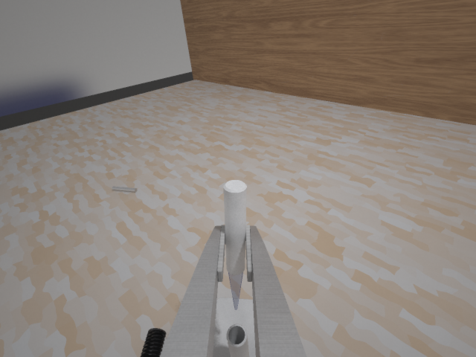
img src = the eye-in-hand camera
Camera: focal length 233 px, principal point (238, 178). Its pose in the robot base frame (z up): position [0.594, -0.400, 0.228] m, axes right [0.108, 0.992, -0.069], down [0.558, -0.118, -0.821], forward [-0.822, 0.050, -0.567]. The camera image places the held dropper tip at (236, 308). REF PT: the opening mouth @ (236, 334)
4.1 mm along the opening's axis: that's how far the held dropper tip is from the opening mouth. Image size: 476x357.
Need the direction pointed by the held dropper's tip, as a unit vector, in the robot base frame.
[0.08, -0.08, -0.99]

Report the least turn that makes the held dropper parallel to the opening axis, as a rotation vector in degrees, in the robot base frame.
[4, 4, 0]

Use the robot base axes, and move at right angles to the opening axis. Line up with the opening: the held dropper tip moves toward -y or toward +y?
-y

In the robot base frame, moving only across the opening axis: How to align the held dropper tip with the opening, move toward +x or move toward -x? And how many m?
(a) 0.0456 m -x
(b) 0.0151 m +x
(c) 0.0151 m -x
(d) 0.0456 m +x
b

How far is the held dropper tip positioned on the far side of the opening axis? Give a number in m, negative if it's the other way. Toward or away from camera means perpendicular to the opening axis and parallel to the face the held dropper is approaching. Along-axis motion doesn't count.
0.0150

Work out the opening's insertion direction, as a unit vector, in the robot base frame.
[0.00, 0.00, -1.00]

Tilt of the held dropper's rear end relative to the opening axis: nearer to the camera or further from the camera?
Further

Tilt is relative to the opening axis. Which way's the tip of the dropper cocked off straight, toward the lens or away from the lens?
Toward

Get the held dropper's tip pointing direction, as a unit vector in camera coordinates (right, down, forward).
[0.00, 0.87, 0.50]

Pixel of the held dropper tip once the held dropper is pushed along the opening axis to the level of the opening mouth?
(236, 311)

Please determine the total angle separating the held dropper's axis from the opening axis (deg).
6 deg
